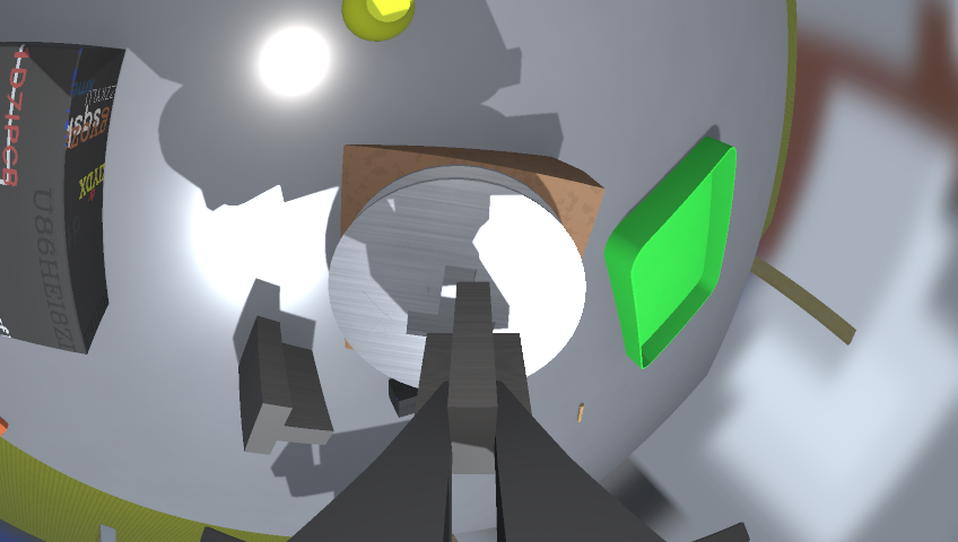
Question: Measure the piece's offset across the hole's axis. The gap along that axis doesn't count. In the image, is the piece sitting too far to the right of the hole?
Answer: Yes
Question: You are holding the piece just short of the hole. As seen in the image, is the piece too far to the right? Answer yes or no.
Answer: Yes
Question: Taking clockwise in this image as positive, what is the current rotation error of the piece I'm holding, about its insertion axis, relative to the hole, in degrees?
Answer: -10.2°
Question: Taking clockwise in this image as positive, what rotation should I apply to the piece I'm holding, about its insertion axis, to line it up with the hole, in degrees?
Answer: +10.2°
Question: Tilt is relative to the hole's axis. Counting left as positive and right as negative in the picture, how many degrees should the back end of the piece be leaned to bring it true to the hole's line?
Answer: -1.6°
